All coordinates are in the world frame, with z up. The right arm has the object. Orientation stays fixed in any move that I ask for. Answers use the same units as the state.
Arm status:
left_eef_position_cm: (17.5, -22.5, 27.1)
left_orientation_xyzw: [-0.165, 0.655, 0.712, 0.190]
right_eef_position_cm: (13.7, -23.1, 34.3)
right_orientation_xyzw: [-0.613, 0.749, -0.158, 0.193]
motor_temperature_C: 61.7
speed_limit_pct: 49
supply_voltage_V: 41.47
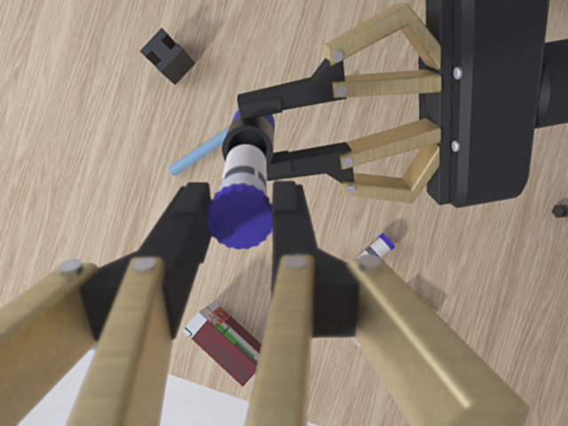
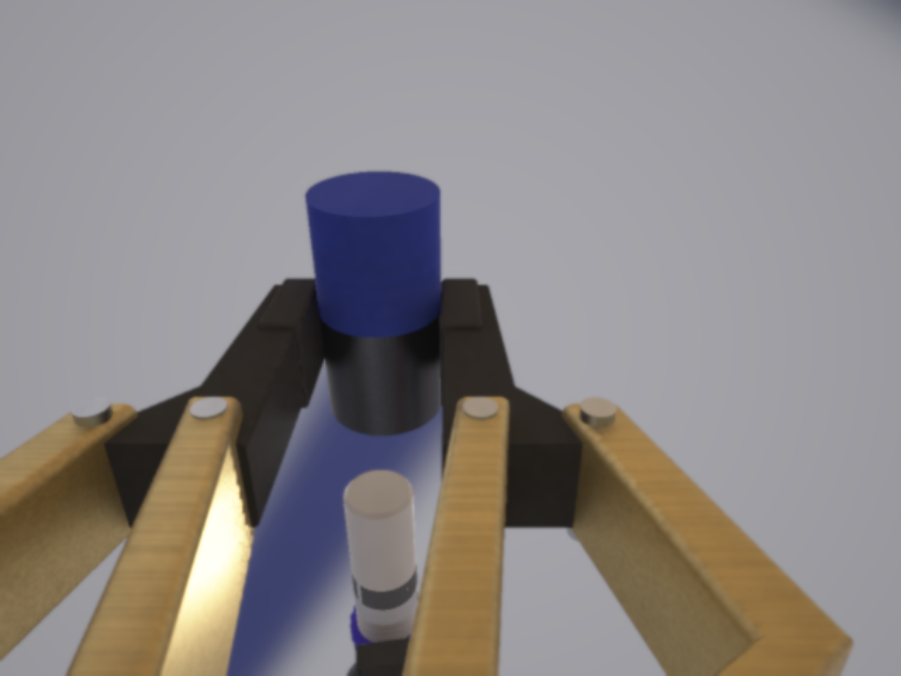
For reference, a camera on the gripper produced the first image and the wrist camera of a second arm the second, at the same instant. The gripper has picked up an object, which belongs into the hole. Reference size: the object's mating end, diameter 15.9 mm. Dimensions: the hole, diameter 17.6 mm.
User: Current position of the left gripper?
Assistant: (17.5, -22.5, 27.1)
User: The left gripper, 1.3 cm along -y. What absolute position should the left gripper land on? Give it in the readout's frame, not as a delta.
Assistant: (17.5, -23.8, 27.1)
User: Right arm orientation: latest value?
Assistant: [-0.613, 0.749, -0.158, 0.193]
